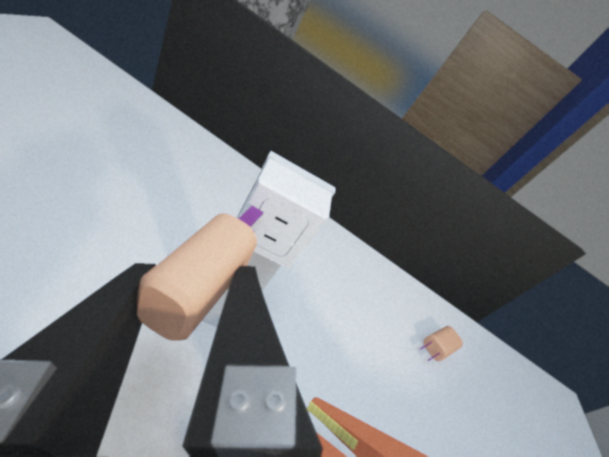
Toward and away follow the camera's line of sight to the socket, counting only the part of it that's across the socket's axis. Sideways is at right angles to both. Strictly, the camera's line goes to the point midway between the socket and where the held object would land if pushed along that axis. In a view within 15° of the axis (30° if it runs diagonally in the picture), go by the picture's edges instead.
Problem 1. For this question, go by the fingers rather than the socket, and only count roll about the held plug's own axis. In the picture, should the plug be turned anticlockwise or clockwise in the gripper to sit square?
anticlockwise

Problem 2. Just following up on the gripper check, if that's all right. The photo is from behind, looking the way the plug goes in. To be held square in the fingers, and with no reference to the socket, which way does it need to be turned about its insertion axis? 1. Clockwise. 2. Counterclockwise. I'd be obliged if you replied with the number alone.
2

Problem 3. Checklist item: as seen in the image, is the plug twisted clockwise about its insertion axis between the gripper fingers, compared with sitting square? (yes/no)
Yes

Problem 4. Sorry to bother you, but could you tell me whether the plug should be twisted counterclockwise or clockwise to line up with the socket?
Clockwise

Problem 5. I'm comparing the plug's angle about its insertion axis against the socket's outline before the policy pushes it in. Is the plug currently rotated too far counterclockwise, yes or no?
Yes.

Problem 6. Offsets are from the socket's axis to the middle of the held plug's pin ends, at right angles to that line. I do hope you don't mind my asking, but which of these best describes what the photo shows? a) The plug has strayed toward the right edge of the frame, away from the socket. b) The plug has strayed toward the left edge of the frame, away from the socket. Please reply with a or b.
b

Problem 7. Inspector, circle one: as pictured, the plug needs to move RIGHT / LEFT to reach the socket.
Right

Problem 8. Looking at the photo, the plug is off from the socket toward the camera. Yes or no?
Yes

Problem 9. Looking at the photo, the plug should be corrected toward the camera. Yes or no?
No

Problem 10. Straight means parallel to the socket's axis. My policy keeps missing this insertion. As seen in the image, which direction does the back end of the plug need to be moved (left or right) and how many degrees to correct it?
Right, 12.6 degrees
